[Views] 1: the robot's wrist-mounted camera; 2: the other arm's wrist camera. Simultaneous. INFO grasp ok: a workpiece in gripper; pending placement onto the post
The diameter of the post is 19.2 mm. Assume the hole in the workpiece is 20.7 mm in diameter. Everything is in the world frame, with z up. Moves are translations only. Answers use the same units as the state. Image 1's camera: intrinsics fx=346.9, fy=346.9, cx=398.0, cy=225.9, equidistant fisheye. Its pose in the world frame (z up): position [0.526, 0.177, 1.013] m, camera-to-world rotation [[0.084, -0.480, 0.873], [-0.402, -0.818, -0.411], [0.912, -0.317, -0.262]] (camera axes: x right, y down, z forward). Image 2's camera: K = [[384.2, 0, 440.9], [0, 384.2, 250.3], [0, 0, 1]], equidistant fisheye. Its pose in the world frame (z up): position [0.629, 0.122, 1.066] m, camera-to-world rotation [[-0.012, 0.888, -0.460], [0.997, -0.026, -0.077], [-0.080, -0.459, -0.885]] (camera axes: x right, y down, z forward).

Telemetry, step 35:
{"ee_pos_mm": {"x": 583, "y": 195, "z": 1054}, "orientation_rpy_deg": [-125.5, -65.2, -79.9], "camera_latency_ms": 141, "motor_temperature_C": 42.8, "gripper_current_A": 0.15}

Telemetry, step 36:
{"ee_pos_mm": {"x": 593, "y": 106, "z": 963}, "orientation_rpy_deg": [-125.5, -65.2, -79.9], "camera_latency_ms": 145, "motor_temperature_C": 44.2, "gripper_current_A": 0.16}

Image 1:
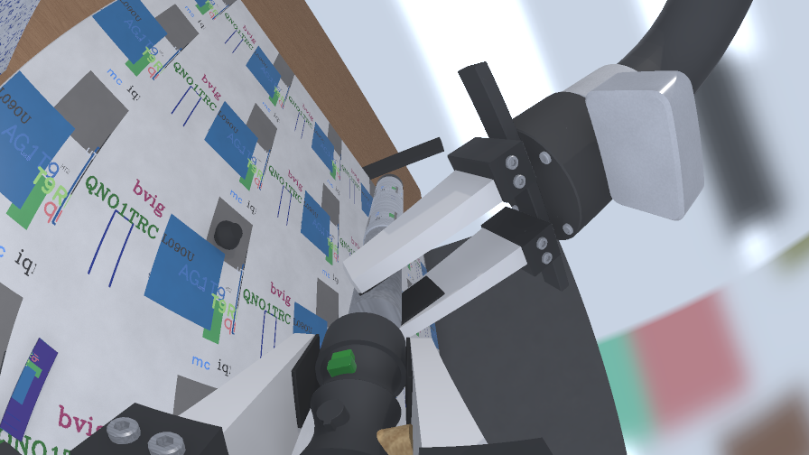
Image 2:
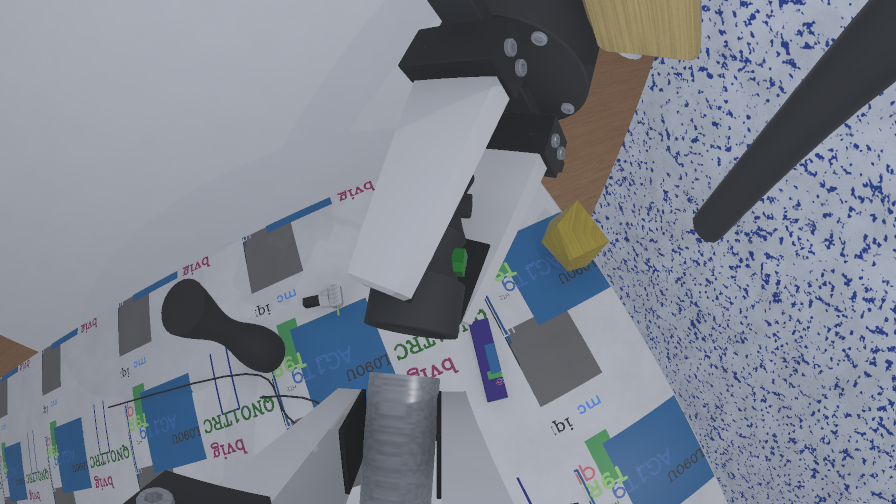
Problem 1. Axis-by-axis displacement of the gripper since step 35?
{"x": 10, "y": -89, "z": -91}
